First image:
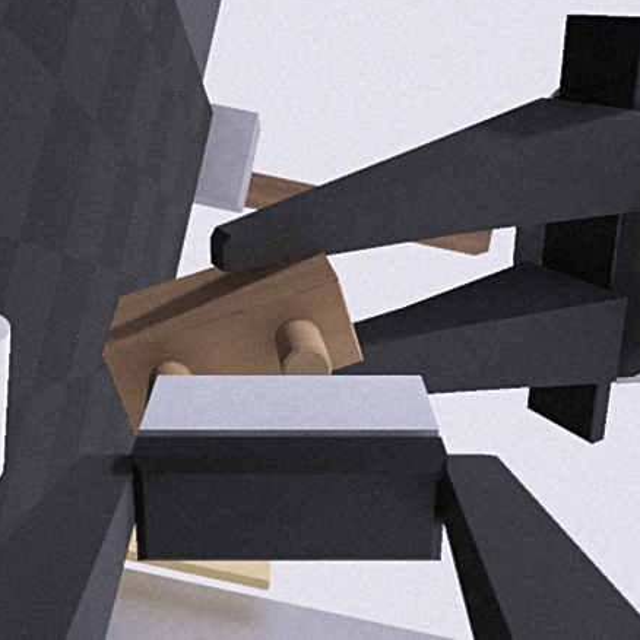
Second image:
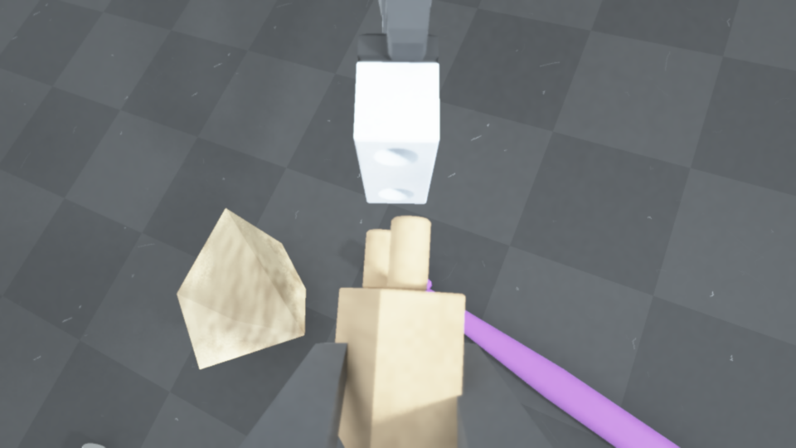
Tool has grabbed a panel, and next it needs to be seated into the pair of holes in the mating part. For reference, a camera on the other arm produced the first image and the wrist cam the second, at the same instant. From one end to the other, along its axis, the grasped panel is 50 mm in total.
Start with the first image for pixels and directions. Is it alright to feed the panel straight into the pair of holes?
Not yet. Swing the panel's tail end 6° right and 3° to the near side, pivoting on its leading end. Roll it 17° counterclockwise, as seen from its tail end. Move the panel 8.3 mm right and 0.7 mm to the near side. Then push it straight in.
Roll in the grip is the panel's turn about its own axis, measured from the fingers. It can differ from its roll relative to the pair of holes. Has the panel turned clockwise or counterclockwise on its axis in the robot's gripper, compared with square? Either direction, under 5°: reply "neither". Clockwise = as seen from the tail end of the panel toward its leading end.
Clockwise
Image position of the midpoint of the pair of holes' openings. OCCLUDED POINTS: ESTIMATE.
(289, 421)
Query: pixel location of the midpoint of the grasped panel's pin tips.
(238, 393)
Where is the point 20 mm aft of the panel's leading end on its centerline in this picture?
(234, 348)
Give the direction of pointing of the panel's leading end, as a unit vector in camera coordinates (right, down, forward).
[0.10, 0.25, -0.96]
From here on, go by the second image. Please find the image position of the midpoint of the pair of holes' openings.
(396, 177)
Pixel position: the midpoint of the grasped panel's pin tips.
(395, 225)
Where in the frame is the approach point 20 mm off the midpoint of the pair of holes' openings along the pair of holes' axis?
(395, 265)
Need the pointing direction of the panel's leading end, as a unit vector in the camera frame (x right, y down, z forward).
[0.06, -0.99, 0.15]
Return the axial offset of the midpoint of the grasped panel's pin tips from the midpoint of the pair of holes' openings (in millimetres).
9.1
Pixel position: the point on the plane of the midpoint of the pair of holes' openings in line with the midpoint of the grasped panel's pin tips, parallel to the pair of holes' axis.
(396, 189)
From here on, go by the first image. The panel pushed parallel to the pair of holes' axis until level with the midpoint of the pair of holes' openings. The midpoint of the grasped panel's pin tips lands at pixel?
(235, 421)
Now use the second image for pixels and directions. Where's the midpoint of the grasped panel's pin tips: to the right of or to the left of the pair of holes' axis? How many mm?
0.1 mm left
